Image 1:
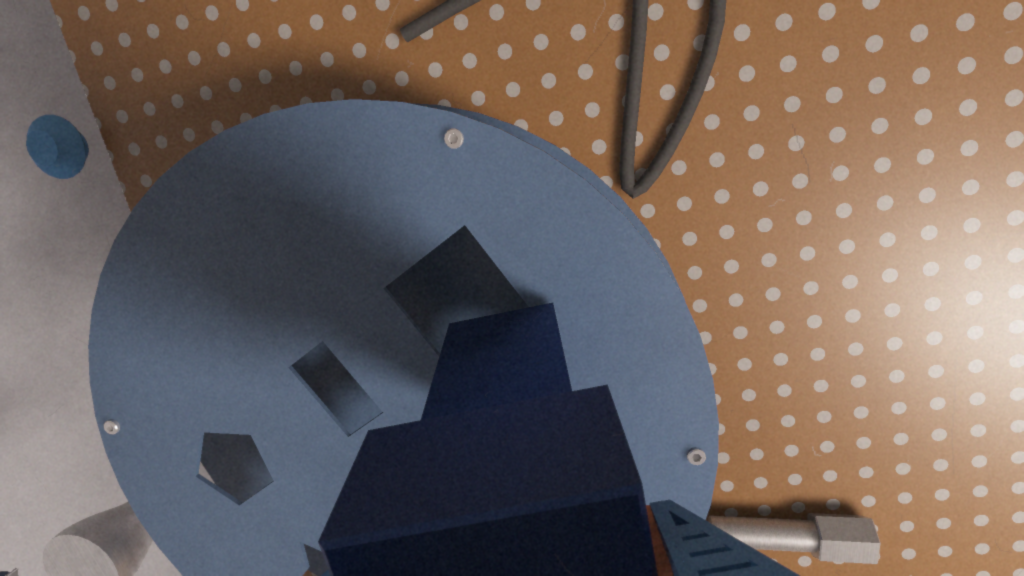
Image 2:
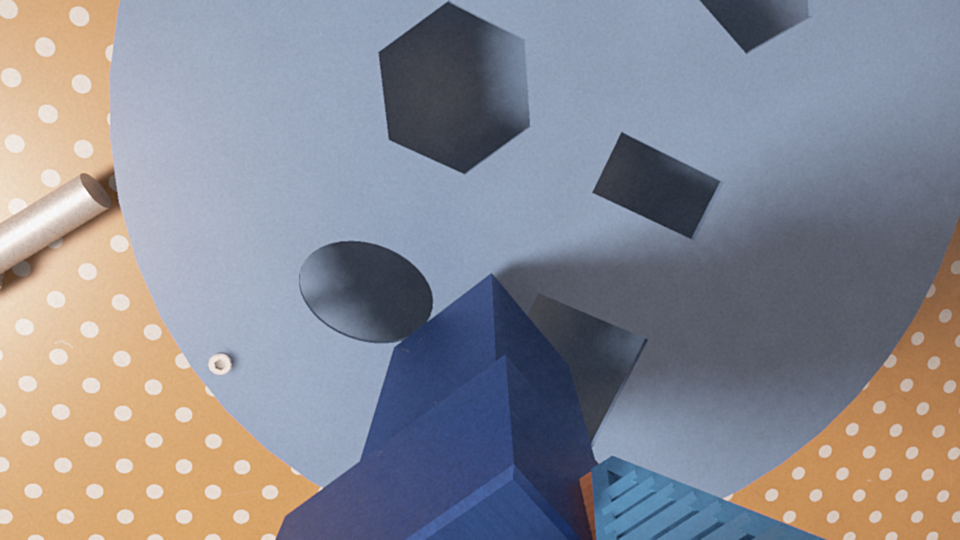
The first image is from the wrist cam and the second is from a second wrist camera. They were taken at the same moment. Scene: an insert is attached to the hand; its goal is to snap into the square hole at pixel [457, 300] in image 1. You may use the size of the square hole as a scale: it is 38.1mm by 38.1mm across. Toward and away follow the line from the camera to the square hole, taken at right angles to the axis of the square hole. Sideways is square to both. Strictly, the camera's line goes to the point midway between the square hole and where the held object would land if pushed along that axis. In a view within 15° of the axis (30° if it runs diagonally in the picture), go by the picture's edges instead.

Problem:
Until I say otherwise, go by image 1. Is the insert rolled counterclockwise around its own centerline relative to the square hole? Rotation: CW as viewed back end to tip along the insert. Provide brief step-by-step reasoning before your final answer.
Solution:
Across its tip, its midline runs from (464,368) to (559,350)
Matched to the square hole, that would run from (474,386) to (550,331)
So it's rolled about 26° clockwise
=> No
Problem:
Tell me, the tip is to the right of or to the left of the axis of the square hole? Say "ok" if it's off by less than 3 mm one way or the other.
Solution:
Right
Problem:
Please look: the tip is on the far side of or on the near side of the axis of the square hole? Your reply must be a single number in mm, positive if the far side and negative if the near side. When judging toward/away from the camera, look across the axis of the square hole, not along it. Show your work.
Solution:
Image 1: tip at (511,359), square hole at (457,300)
Image 2: tip at (481,354), square hole at (566,372)
Let g be the gap along the axis, d the offset away from image 1's camera, and s the offset to the right in image 1
s ≈ 26.6 mm
In image 1 it looks 4.0 mm out along the axis: 0.38 g + 0.91 d - 0.16 s = 4.0
In image 2 it looks -18.0 mm out along the axis: 0.44 g - 0.73 d - 0.52 s = -18.0
Solving: g = 3.3 mm, d = 7.7 mm
=> 7.7
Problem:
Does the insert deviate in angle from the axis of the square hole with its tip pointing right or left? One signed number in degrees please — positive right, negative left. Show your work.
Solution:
Tip at (511,359)
50 mm back along its center line: (511,435)
If it were straight, that would be at (483,433)
The difference has a component of 26.1 px right
At about 3.76 px/mm, that's 26.1 / 3.76 = 6.9 mm
Its back end leans asin(6.9 / 50) = 8° that way, so its tip points left
=> -8
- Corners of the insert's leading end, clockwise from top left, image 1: (453,324), (550,305), (568,393), (475,411)
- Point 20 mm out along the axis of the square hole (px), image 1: (442,319)
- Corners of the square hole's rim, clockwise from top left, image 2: (538,292), (648,339), (593,447), (483,405)
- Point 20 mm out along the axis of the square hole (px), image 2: (585,399)
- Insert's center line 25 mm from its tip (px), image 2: (481,394)
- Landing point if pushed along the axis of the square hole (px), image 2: (480,350)
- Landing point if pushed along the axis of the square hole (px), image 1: (513,355)
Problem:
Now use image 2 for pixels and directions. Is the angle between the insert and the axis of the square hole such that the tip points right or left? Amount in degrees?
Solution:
9° right
